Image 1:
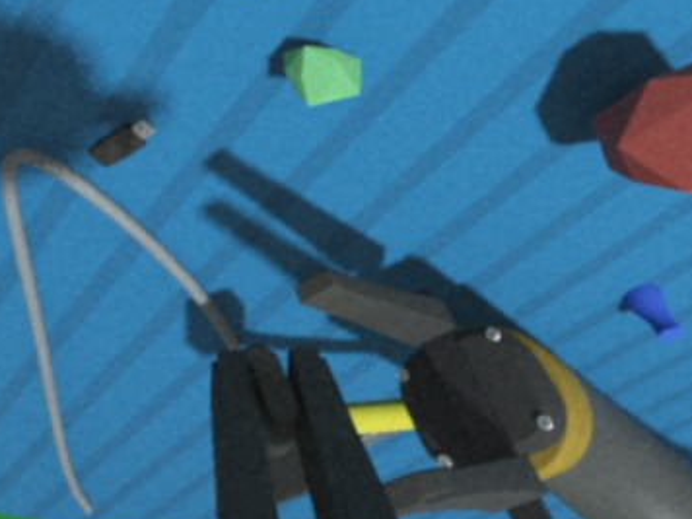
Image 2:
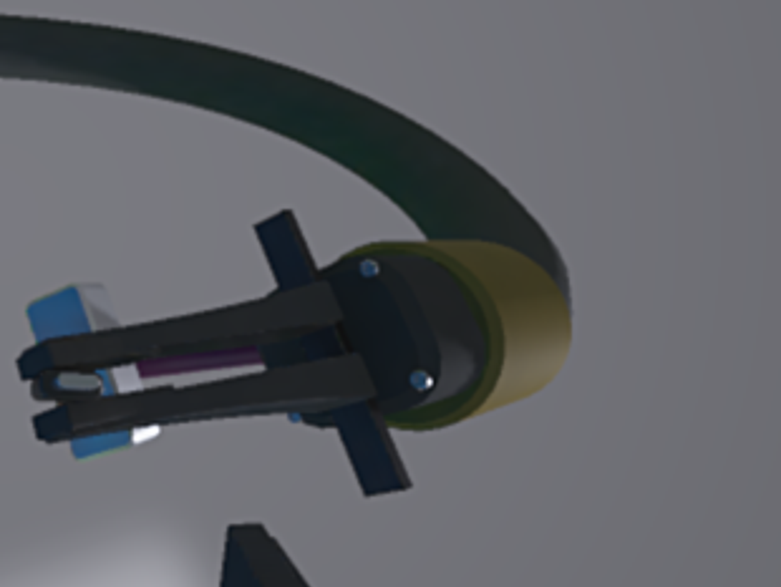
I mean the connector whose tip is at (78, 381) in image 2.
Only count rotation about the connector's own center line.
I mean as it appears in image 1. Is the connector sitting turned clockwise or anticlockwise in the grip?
anticlockwise
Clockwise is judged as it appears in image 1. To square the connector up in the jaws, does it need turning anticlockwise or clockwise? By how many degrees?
16 degrees clockwise
